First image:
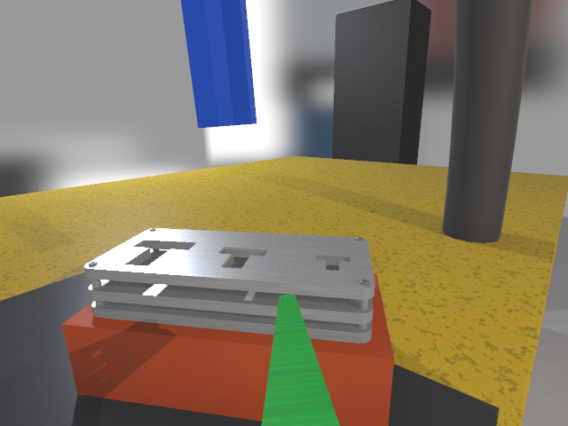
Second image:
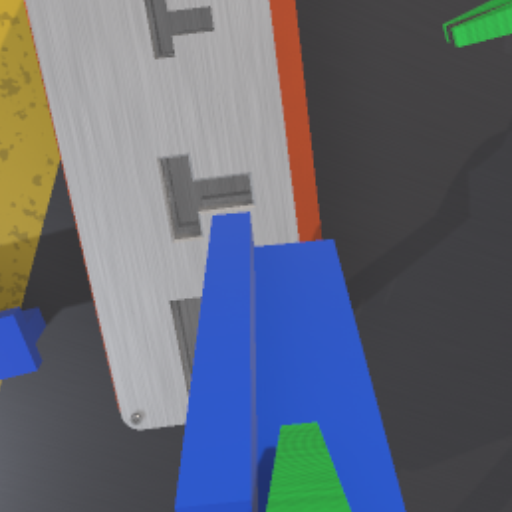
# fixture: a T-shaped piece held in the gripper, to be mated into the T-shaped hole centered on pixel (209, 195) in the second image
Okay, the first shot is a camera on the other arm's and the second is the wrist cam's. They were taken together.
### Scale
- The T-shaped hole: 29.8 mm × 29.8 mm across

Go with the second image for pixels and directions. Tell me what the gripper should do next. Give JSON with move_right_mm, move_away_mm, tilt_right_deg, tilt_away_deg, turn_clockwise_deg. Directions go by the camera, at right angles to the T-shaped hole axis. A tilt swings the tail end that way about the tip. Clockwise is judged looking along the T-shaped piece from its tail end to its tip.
{"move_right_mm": -21.4, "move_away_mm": 6.3, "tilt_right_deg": -1, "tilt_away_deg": -3, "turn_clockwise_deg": -2}
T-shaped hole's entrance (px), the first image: [239, 257]
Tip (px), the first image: [220, 126]
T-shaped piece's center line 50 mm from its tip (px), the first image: [207, 15]
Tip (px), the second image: [277, 263]
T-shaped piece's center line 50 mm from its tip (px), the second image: [285, 367]
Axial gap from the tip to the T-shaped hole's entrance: 81.1 mm
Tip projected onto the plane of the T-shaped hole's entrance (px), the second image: [271, 183]
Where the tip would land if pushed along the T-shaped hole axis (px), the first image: [230, 272]
